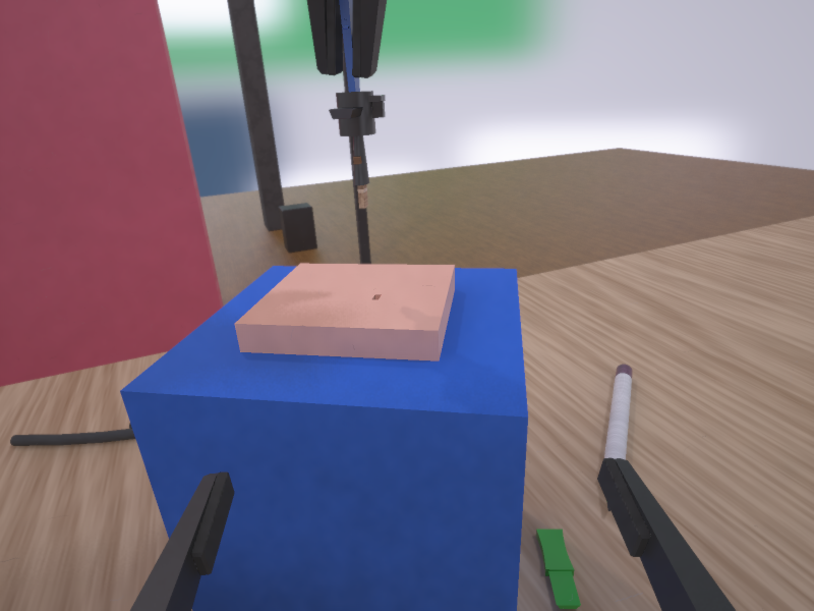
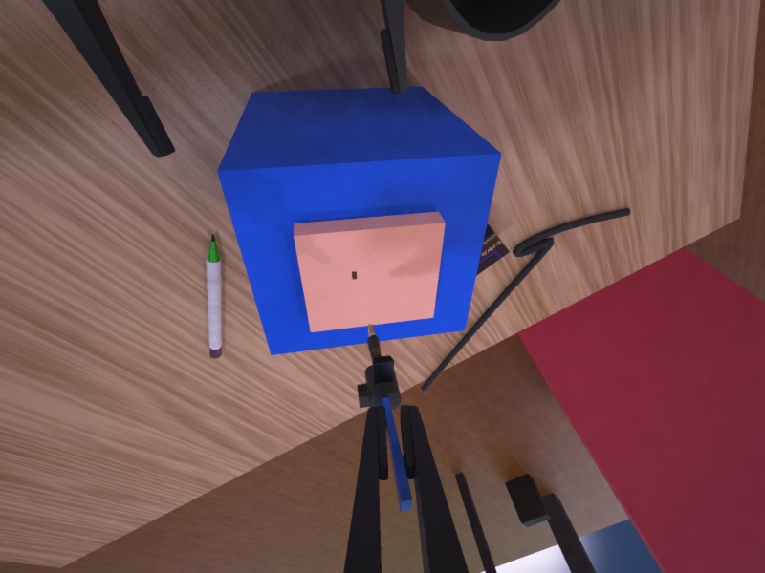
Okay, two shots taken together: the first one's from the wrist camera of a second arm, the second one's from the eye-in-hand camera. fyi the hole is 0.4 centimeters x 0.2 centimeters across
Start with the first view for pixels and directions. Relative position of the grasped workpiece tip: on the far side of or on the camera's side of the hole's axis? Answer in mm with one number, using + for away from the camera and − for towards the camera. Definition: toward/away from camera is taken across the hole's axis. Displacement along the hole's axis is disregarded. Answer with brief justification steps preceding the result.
The first view: tip at x=363, y=207, hole at x=376, y=296
The second view: tip at x=370, y=327, hole at x=354, y=275
Let g be the gap along the axis, d the offset away from the first view's camera, and s the offset to the right in the first view
s ≈ -1.6 mm
In the first view it looks 26.9 mm out along the axis: 0.92 g + 0.39 d = 26.9
In the second view it looks 19.8 mm out along the axis: 0.62 g + 0.78 d + 0.13 s = 19.8
Solving: g = 27.7 mm, d = 3.6 mm
Final answer: 3.6

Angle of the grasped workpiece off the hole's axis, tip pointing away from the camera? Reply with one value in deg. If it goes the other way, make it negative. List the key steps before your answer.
If it were straight, the grasped workpiece would be seen about 78° from end-on
It's seen about 78° from end-on
Its back end leans 78 - 78 = 0°
Final answer: 0

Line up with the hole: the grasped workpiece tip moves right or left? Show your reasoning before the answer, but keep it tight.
Tip at x=363, y=207, hole at x=376, y=296
Gap along the axis ≈ 27.5 mm
Pushed straight in, it lands at x=371, y=292
Its miss has a component of 5.2 px left
Scale that way ≈ 3.18 px/mm
Offset = 5.2 / 3.18 = 1.6 mm
Final answer: right

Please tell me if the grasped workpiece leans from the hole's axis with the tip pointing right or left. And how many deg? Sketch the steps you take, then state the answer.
Tip at x=363, y=207
50 mm back along its center line: x=348, y=13
If it were straight, that would be at x=347, y=13
The difference has a component of 0.6 px right
At about 3.9 px/mm, that's 0.6 / 3.9 = 0.2 mm
Its back end leans asin(0.2 / 50) = 0° that way
Final answer: 0 deg
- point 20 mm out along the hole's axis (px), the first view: x=371, y=234
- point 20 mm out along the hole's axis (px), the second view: x=360, y=307
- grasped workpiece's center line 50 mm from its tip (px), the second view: x=397, y=463
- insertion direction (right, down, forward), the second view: [-0.17, -0.63, 0.76]
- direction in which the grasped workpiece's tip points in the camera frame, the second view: [-0.17, -0.64, 0.75]
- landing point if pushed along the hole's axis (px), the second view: x=361, y=281

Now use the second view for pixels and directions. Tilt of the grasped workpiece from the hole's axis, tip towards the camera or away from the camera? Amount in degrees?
towards, 1 deg

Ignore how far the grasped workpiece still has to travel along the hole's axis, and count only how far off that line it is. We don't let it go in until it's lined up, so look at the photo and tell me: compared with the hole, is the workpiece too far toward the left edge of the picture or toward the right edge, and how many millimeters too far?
Toward the right edge, 2.2 mm
